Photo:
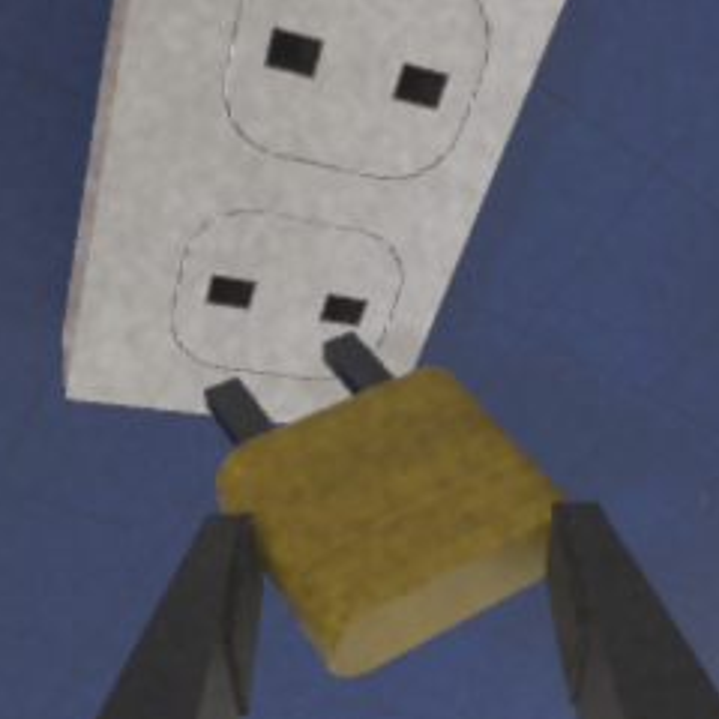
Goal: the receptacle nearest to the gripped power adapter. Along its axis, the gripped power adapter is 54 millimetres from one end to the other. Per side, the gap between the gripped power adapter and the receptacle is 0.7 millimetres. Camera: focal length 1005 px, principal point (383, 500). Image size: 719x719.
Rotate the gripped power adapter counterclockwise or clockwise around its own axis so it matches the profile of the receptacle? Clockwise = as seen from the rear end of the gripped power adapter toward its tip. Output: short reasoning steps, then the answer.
Across its tip, its midline runs from (203, 396) to (351, 337)
Matched to the receptacle, that would run from (204, 372) to (347, 360)
So it's rolled about 21° counterclockwise
Final answer: Clockwise
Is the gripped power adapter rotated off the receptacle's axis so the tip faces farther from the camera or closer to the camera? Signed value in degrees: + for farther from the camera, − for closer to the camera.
-10
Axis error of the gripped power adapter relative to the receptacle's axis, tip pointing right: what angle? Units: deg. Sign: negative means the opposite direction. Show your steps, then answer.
Tip at (279, 365)
50 mm back along its center line: (447, 575)
If it were straight, that would be at (344, 582)
The difference has a component of 101.9 px right
At about 7.25 px/mm, that's 101.9 / 7.25 = 14.1 mm
Its rear end leans asin(14.1 / 50) = 16° that way, so its tip points left
Final answer: -16
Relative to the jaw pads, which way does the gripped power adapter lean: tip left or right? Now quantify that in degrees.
31 deg left
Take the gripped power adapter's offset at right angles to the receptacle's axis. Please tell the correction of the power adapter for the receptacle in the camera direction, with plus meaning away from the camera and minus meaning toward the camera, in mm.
+3.2 mm
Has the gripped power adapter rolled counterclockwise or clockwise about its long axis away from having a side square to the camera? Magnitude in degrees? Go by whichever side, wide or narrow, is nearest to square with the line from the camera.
25 deg clockwise
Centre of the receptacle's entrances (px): (288, 301)
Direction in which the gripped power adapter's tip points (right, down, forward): [-0.53, -0.67, 0.52]
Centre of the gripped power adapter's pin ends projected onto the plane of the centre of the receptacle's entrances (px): (258, 295)
